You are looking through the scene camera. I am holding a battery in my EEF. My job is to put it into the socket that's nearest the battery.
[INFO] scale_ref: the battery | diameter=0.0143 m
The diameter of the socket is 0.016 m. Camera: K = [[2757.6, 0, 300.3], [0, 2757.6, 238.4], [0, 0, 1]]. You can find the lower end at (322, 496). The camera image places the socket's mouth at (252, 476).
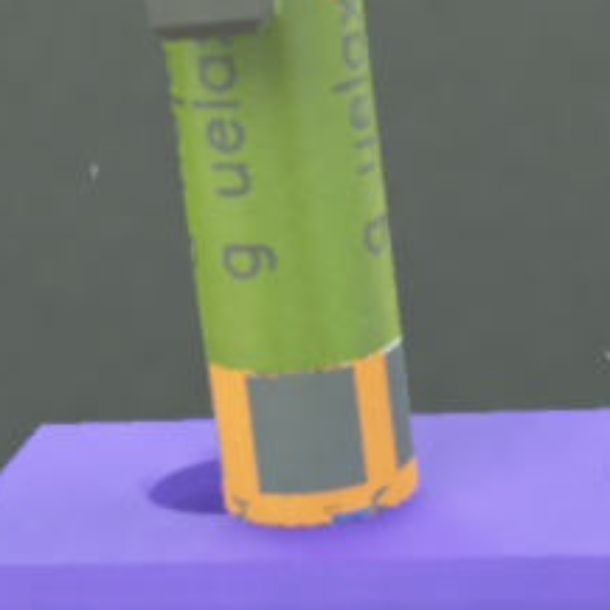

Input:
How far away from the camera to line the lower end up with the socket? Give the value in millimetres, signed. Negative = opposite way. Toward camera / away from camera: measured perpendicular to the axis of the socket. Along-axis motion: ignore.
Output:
7

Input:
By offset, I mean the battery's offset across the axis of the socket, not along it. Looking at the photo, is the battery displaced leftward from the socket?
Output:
No

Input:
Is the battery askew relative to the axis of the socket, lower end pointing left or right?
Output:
Right

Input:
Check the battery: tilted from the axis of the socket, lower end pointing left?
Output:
No

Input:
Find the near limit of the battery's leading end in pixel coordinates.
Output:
(326, 528)

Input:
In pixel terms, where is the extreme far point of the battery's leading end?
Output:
(318, 466)

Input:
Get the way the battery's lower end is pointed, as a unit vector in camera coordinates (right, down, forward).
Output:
[0.12, 0.97, 0.23]

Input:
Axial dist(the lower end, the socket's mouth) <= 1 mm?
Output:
Yes

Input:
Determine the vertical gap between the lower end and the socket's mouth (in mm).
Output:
0 mm

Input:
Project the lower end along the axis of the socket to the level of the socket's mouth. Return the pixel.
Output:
(322, 501)
